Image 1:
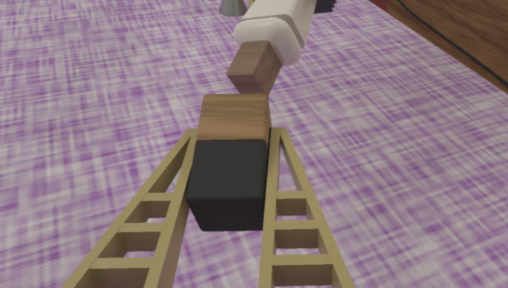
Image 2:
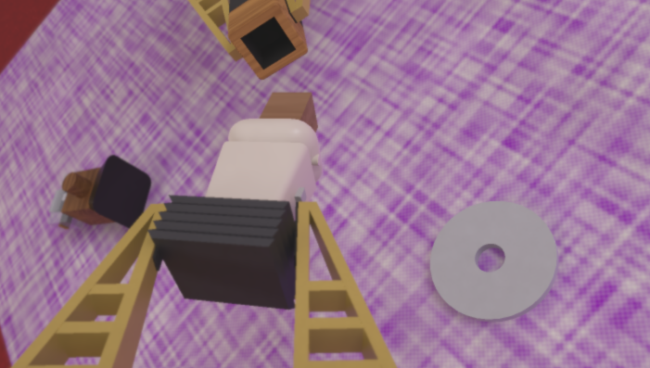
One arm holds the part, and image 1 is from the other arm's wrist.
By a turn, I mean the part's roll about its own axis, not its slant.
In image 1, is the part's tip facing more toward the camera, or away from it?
Toward
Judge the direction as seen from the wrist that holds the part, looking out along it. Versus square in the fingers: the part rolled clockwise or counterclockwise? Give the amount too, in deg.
Counterclockwise, 8 degrees
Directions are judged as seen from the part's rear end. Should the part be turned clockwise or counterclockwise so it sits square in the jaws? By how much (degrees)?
Clockwise, 8 degrees
